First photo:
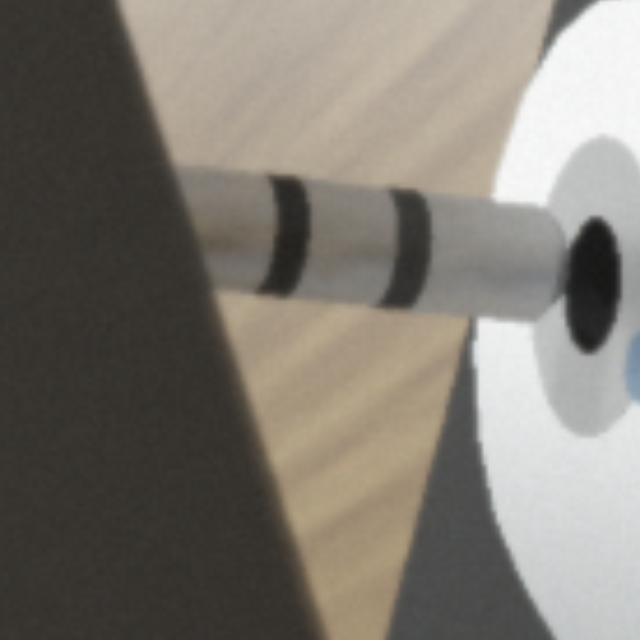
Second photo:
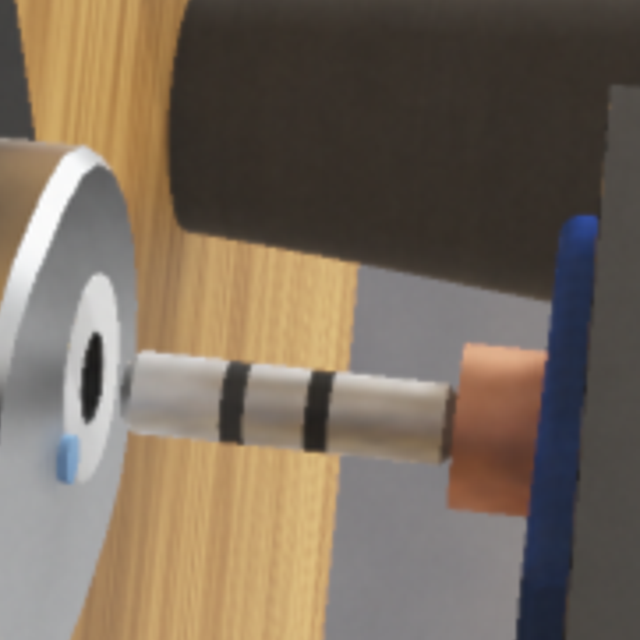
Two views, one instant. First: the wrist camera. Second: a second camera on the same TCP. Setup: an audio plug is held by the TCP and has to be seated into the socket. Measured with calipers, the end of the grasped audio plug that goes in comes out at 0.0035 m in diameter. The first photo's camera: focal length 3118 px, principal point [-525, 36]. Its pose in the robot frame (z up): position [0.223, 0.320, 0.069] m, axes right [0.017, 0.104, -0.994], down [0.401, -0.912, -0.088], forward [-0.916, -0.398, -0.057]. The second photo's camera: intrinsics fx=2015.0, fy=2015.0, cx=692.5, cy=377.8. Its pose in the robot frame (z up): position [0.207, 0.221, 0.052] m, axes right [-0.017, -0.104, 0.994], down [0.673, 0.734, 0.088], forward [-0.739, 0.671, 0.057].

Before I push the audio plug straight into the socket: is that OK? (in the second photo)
Yes. It's lined up and straight, so slide it straight in.
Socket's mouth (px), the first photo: [593, 285]
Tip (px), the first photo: [550, 266]
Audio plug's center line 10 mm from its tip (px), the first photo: [209, 228]
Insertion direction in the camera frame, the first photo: [0.99, 0.09, 0.06]
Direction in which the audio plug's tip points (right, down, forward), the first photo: [0.99, 0.11, 0.07]
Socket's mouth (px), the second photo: [91, 377]
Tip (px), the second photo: [126, 391]
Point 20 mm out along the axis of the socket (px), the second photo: [565, 419]
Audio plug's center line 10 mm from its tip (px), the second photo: [363, 416]
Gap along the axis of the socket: 1 mm
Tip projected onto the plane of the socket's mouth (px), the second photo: [92, 388]
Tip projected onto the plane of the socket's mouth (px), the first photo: [598, 270]
